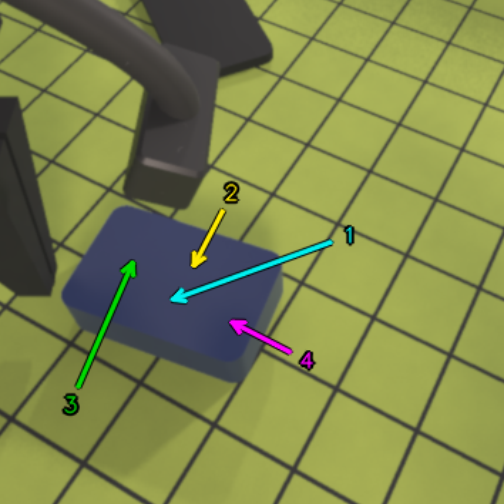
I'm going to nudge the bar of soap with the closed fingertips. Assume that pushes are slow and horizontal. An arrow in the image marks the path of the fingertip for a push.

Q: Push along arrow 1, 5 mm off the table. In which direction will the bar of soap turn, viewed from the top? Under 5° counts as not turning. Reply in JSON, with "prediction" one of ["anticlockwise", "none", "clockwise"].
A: {"prediction": "clockwise"}
